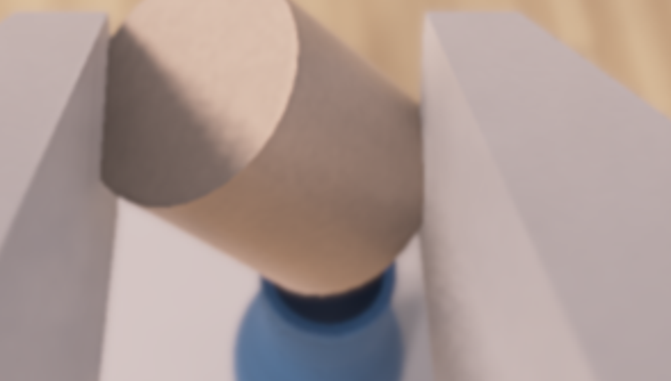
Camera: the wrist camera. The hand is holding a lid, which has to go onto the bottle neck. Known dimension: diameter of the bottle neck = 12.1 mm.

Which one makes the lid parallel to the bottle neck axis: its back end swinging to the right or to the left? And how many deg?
33° right
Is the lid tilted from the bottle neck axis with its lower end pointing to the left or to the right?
right
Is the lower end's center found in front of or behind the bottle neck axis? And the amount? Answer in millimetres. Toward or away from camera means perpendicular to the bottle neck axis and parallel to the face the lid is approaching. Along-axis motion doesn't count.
0.0 mm
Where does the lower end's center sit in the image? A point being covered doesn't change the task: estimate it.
[337, 183]
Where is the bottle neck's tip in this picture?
[328, 268]
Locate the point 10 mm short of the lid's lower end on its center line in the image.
[264, 134]
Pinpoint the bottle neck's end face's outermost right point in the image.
[397, 277]
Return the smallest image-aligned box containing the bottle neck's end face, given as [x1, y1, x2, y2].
[259, 203, 397, 336]
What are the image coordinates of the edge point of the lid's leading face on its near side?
[327, 295]
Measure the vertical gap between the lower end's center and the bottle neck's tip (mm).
20.0
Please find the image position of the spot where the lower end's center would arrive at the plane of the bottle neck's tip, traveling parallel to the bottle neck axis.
[328, 268]
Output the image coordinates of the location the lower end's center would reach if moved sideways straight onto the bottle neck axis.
[337, 183]
